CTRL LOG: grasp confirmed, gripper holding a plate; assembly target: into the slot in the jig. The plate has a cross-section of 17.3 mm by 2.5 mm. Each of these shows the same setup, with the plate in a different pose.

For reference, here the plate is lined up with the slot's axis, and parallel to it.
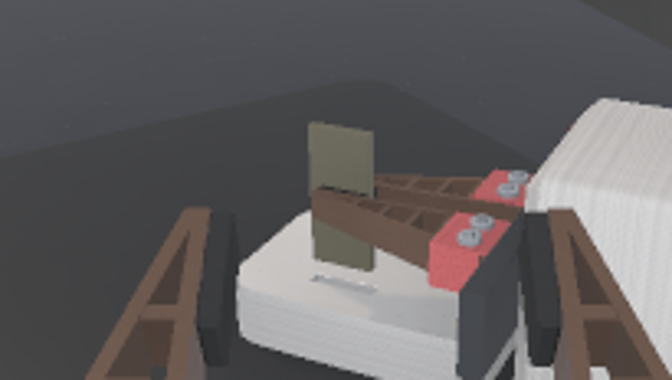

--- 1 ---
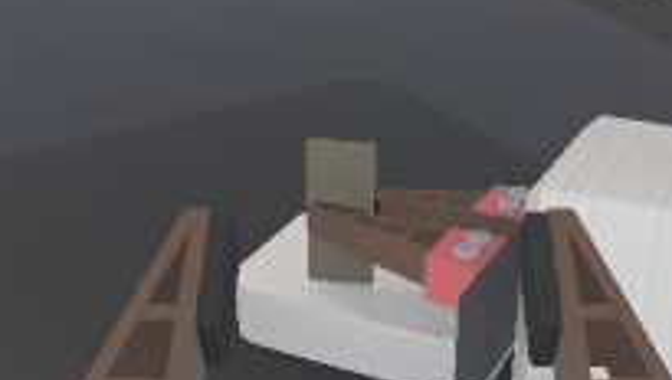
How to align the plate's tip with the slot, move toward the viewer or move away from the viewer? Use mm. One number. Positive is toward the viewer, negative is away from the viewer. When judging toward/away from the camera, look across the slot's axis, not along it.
-2.3

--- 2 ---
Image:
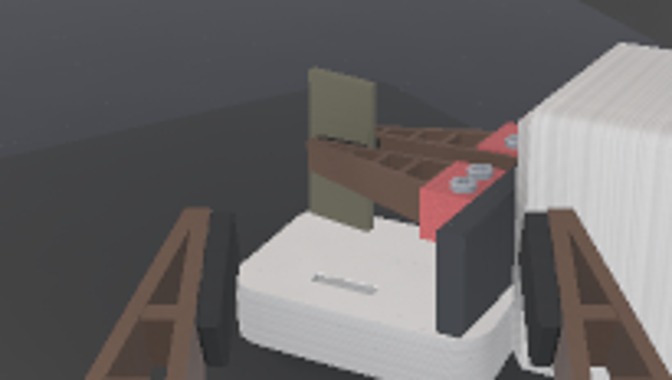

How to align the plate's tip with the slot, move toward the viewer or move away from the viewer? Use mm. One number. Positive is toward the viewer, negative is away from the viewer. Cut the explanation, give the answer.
-10.5

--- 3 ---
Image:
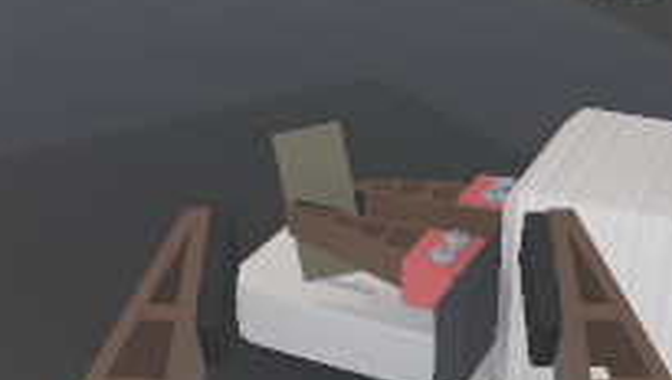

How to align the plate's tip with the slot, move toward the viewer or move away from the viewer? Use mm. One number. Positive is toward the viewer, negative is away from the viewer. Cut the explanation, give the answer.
-7.2

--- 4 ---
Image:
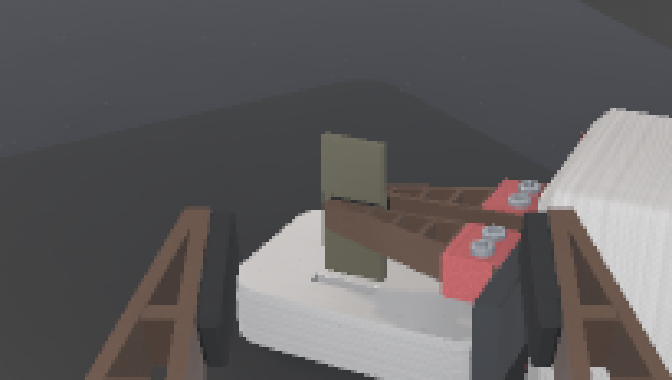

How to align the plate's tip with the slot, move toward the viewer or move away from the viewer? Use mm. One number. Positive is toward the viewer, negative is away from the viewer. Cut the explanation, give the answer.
0.2

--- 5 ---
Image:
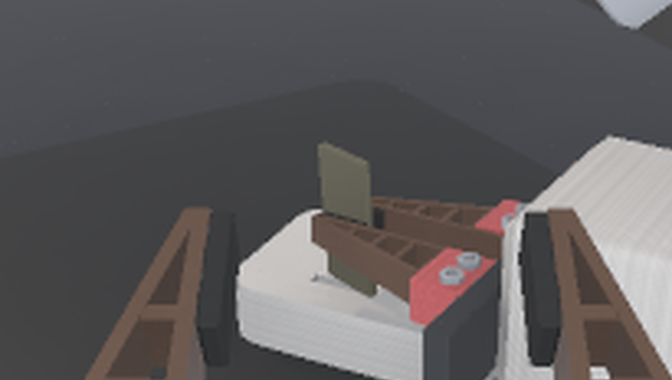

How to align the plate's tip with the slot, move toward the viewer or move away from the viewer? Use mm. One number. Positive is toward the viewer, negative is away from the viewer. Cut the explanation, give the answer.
-1.1

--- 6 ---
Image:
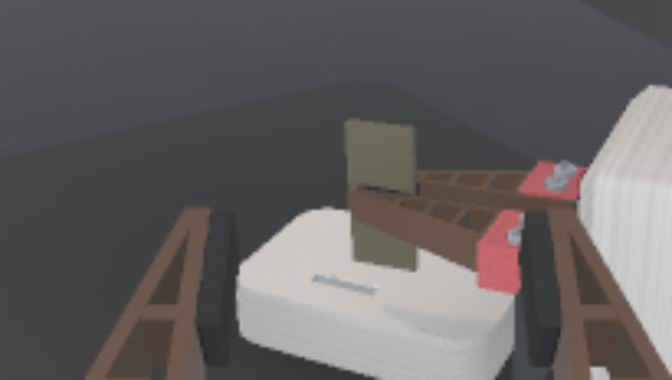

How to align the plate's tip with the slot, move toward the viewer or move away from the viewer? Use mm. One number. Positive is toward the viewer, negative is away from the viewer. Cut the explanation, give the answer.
-8.8

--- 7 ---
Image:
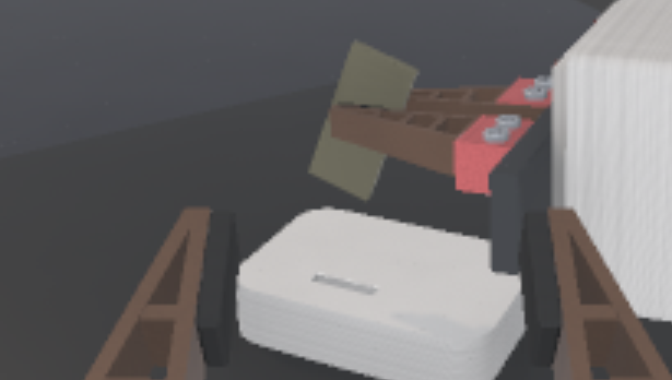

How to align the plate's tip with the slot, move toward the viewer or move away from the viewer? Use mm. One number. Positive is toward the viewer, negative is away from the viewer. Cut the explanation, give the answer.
2.1
